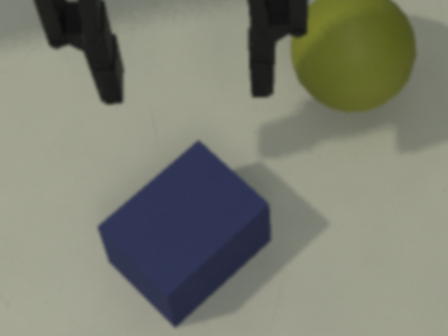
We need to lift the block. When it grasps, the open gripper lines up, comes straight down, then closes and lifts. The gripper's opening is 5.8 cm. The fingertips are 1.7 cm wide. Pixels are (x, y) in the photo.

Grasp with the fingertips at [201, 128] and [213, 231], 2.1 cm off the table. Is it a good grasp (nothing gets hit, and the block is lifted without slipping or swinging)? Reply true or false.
false
